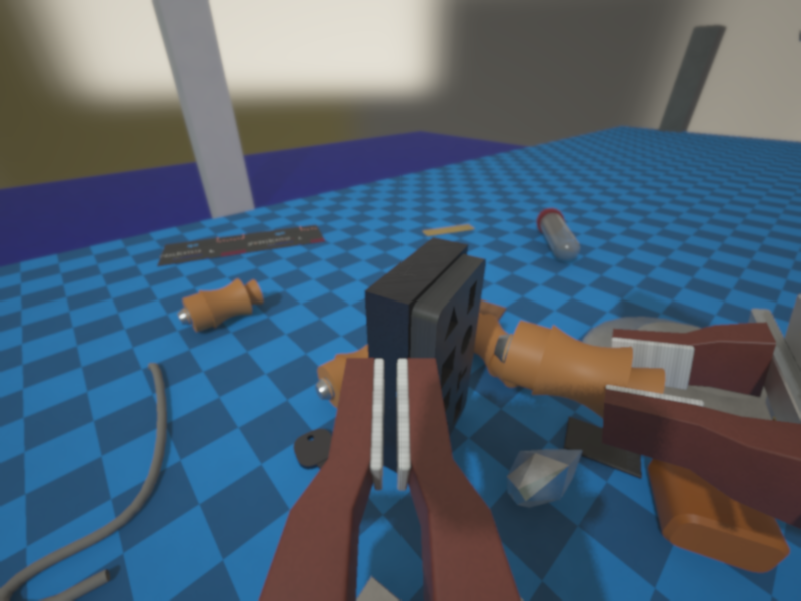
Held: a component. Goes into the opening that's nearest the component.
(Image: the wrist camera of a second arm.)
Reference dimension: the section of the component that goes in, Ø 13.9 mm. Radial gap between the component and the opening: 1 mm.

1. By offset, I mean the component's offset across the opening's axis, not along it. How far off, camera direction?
4.9 mm too close to the camera.
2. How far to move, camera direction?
4.9 mm away from the camera.
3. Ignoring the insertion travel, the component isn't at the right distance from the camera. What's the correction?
Move it farther from the camera.
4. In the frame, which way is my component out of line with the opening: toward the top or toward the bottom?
top
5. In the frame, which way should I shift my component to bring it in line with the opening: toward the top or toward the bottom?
bottom
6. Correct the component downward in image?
Yes
